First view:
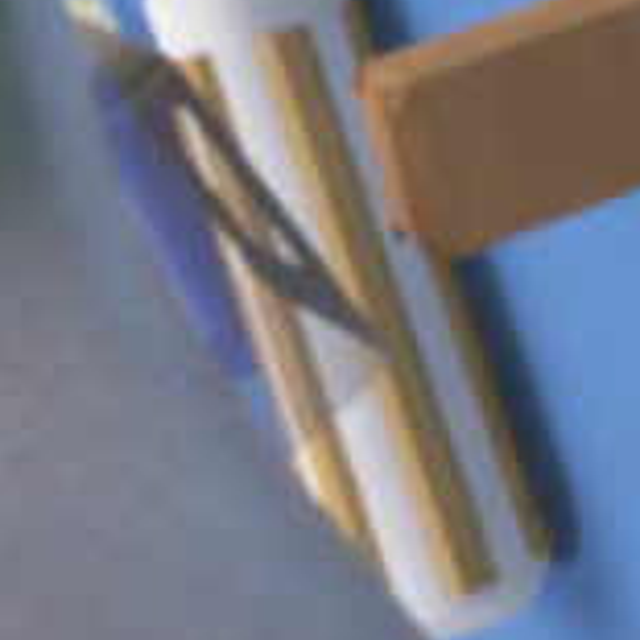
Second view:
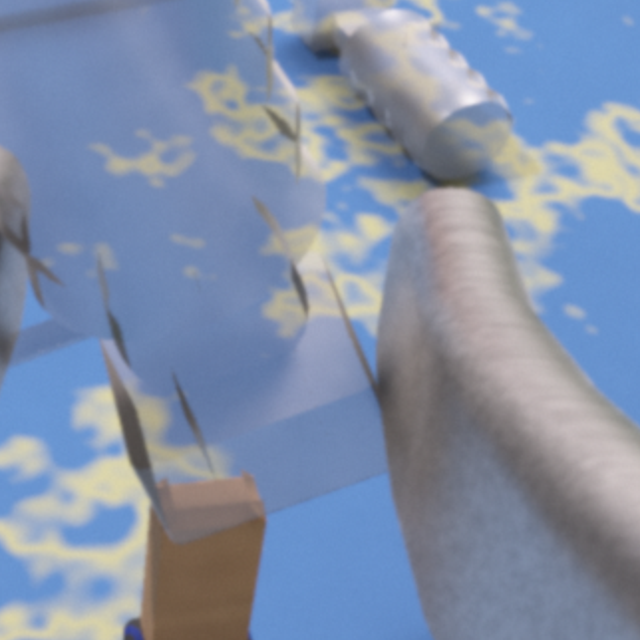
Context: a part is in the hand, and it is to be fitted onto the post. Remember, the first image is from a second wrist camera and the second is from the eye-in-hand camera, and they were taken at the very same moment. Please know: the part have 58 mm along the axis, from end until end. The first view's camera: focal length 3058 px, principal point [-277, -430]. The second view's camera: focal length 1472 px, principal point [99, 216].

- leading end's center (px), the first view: [220, 177]
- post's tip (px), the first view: [387, 168]
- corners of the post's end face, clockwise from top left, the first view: [344, 74], [387, 92], [432, 264], [388, 240]
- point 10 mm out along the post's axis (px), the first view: [200, 236]
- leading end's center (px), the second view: [263, 436]
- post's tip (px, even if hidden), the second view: [209, 493]
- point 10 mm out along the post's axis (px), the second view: [220, 411]
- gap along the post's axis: 9.0 mm
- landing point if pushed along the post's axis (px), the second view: [252, 510]
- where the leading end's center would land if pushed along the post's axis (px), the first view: [392, 115]

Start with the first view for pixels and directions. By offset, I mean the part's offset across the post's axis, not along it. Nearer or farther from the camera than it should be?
nearer

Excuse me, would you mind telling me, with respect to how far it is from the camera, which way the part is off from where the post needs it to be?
Too near the camera

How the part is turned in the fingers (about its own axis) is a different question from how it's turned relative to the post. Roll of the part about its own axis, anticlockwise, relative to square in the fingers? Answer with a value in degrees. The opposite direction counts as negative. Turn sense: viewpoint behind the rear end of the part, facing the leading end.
+18

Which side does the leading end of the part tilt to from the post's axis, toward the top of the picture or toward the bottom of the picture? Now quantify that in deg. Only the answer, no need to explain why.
up, 20 degrees

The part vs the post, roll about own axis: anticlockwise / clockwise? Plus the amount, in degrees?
0 degrees
